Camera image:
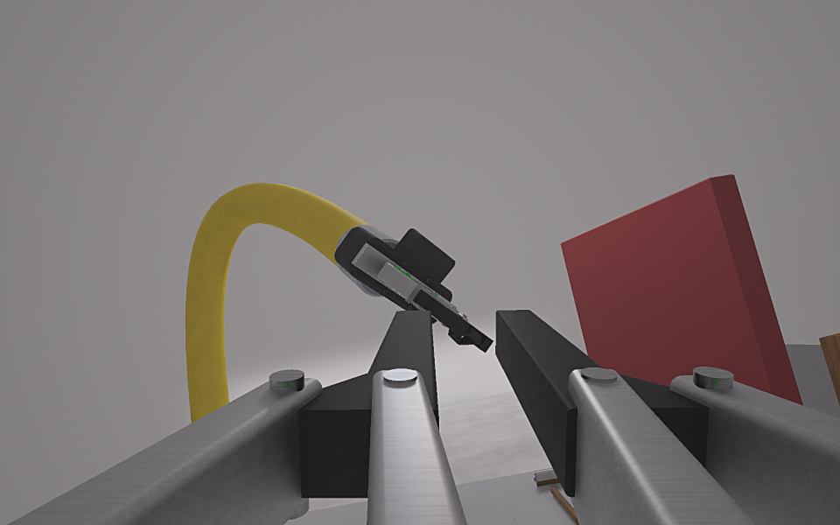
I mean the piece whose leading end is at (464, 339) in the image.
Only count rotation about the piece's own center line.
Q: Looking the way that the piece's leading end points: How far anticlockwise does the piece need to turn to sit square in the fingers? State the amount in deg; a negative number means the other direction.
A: -12
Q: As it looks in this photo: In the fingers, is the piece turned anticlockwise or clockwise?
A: clockwise
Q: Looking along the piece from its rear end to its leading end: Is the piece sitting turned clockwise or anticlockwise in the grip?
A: anticlockwise
